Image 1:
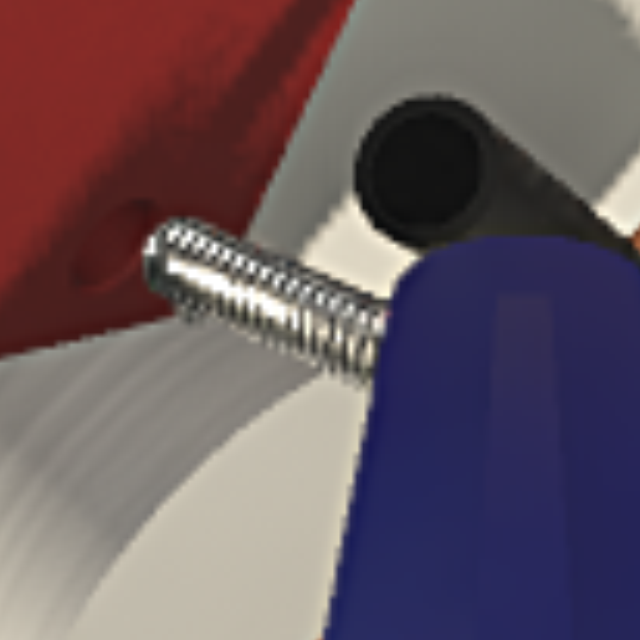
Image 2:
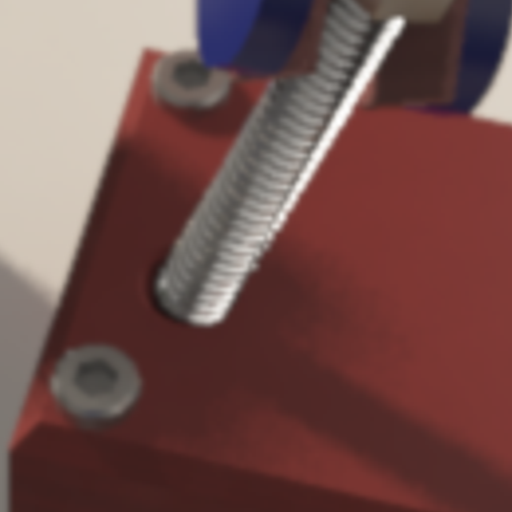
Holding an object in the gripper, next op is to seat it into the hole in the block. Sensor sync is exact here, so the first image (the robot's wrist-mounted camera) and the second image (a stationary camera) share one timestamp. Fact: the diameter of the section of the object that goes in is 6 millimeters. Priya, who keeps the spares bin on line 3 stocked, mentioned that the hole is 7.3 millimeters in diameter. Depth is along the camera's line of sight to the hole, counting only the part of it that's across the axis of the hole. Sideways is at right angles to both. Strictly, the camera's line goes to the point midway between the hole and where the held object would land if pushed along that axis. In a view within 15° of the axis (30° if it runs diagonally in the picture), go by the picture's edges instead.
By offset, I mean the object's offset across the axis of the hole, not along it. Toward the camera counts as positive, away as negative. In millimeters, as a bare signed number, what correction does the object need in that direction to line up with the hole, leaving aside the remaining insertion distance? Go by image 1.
2
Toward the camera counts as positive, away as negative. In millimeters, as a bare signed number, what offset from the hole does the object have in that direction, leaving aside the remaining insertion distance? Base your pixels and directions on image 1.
-2
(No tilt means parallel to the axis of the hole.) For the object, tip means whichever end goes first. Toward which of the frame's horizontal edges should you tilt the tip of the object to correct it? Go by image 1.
Toward the top edge
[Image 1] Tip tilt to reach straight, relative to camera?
15° toward the camera.
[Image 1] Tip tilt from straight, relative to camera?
15° away from the camera.
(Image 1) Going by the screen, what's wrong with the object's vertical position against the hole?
It's high
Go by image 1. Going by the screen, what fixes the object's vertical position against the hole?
Bring it lower
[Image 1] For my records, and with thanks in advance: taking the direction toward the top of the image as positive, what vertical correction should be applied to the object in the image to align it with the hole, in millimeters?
-2 mm
